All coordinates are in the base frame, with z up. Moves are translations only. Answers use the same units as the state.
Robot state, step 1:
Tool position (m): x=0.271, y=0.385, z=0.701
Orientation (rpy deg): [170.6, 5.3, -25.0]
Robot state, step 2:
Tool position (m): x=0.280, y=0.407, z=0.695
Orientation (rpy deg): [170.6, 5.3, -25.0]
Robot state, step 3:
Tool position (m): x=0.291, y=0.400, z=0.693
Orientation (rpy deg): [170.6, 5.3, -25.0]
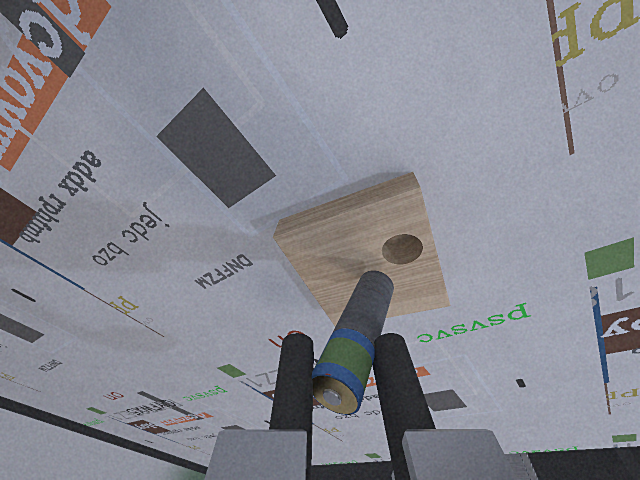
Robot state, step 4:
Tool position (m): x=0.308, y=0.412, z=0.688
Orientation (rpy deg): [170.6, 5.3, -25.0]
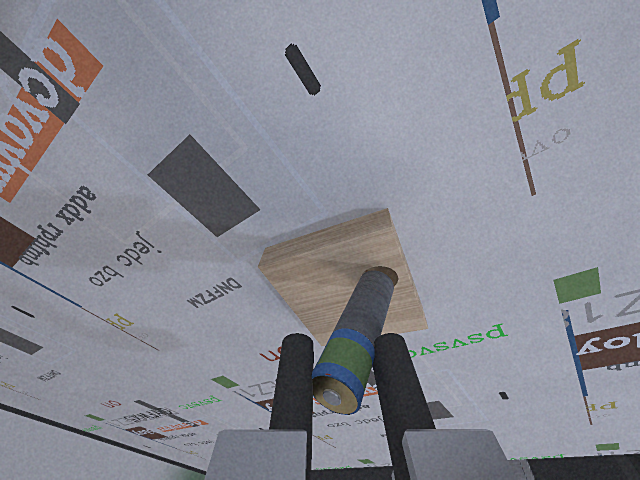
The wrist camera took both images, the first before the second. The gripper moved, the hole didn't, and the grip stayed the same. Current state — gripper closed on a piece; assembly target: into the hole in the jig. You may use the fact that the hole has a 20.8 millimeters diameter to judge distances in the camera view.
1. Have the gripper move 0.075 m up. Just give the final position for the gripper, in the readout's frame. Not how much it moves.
x=0.308, y=0.412, z=0.763
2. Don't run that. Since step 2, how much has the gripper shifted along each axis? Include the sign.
x=0.028, y=0.005, z=-0.007
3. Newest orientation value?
[170.6, 5.3, -25.0]
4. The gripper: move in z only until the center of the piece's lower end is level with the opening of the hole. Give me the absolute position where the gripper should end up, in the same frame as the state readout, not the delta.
x=0.308, y=0.412, z=0.682
